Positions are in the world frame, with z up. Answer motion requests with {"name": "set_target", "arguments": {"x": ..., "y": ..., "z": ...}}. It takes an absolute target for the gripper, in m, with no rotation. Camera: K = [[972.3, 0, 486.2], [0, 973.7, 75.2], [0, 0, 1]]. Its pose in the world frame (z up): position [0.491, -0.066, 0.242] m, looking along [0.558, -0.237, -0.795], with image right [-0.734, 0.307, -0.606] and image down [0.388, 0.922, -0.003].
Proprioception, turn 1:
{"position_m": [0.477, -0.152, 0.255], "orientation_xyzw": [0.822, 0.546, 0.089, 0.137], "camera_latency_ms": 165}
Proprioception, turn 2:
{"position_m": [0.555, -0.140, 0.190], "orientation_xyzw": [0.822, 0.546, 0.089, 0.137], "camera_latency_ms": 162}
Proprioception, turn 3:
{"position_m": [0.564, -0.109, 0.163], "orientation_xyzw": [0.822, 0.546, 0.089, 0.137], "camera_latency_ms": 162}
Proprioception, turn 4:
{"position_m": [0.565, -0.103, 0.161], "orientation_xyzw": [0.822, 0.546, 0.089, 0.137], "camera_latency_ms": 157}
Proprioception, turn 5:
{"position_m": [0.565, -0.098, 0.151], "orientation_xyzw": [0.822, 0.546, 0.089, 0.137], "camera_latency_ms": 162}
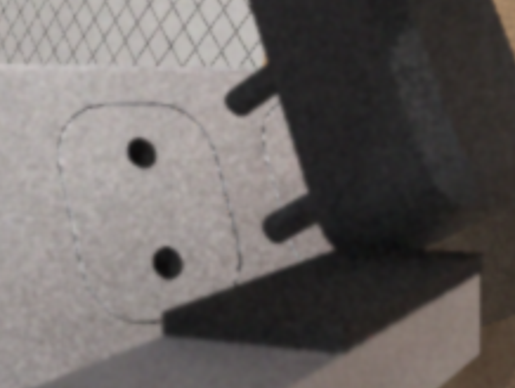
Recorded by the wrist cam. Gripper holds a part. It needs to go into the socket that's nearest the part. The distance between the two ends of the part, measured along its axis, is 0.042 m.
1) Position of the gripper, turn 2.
[0.555, -0.140, 0.190]

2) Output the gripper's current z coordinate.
0.151 m

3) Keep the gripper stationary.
{"name": "set_target", "arguments": {"x": 0.565, "y": -0.098, "z": 0.151}}

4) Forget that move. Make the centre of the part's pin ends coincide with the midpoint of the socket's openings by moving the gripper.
{"name": "set_target", "arguments": {"x": 0.598, "y": -0.102, "z": 0.146}}
